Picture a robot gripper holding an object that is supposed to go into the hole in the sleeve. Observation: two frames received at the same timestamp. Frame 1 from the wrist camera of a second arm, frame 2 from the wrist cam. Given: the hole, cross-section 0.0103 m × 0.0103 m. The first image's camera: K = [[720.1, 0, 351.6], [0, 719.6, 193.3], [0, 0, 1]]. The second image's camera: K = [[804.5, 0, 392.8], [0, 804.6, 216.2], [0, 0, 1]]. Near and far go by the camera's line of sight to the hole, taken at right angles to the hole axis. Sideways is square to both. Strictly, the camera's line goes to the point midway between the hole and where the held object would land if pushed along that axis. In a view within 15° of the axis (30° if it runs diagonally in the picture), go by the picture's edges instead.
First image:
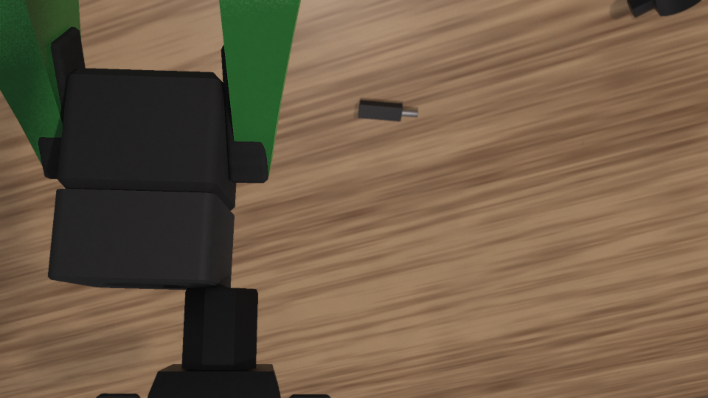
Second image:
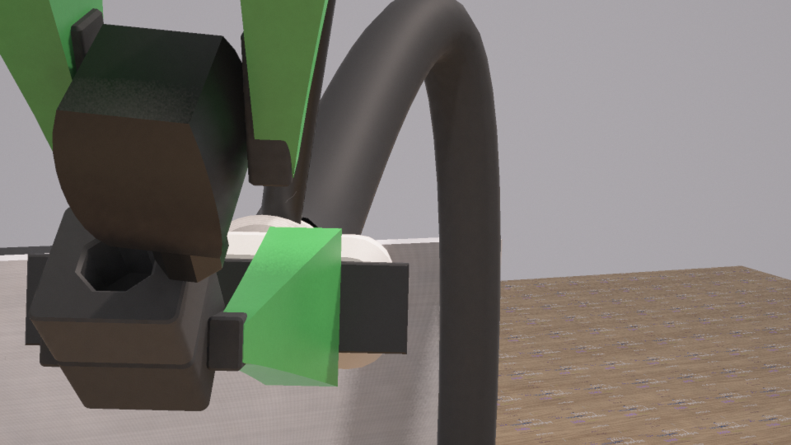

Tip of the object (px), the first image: (222, 289)
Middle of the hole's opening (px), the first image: (147, 285)
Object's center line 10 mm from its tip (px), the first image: (220, 361)
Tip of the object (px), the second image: (193, 255)
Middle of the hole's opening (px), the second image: (118, 259)
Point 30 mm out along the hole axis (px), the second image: (55, 109)
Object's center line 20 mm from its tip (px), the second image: (168, 163)
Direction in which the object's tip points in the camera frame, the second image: [-0.04, 0.63, 0.78]
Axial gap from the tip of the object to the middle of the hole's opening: 0.2 mm
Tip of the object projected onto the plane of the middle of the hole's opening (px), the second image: (193, 256)
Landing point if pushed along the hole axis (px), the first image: (222, 287)
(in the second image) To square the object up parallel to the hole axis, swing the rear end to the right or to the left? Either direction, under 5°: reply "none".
none
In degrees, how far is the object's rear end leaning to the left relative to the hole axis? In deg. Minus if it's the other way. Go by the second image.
-0.7
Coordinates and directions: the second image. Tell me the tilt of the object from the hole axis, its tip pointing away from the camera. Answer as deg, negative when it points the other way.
+0.9
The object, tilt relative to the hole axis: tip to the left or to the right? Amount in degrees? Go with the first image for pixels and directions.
1.0° left
